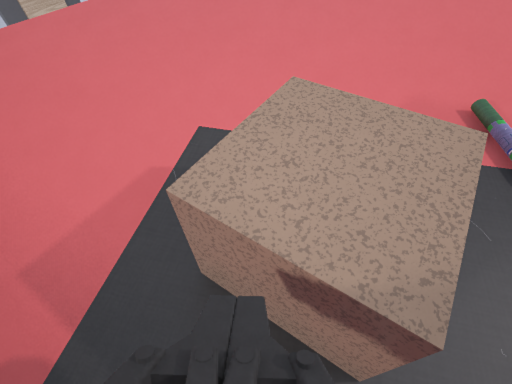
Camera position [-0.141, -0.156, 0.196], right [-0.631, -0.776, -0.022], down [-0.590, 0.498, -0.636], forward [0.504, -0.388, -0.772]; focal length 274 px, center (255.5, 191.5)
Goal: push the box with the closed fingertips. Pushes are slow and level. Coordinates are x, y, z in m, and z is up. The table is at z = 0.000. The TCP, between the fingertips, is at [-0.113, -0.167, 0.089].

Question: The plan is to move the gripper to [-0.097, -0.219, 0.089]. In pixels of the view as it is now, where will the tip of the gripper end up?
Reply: [305, 215]

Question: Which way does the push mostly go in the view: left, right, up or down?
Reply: up

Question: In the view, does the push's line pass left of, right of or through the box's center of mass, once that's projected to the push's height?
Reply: Through it

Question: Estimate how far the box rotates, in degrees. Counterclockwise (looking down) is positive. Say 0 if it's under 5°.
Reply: 0
